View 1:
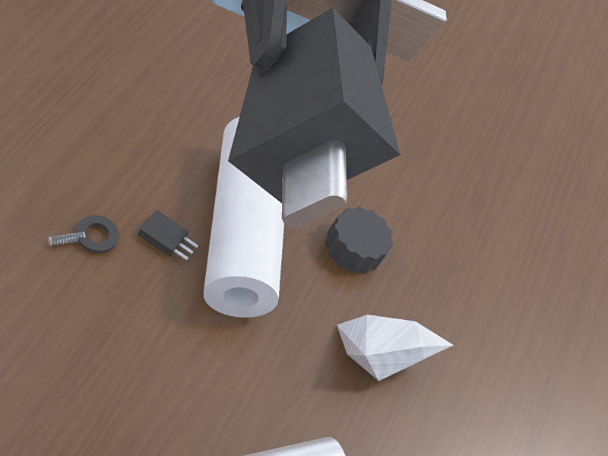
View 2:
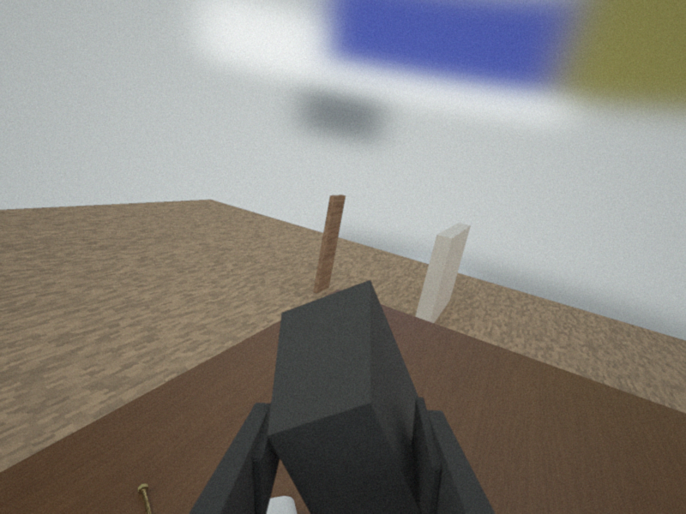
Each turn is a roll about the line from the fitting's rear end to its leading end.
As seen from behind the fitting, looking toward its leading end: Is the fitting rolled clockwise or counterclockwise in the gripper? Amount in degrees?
Counterclockwise, 24°

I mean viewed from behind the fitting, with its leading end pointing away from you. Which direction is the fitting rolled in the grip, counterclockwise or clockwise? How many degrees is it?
Counterclockwise, 24°
